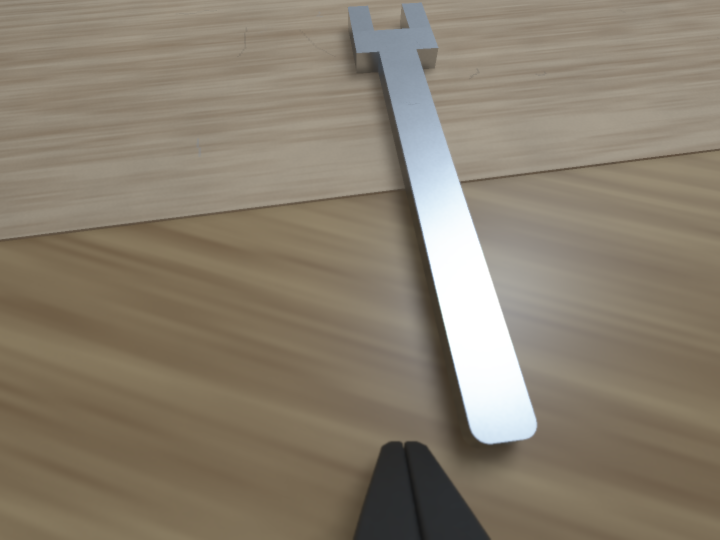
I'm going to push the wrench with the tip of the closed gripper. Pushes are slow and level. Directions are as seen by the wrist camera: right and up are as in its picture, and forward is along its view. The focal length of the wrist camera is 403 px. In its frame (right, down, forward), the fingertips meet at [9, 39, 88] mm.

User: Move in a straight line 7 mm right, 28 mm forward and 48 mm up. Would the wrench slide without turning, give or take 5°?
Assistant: Yes
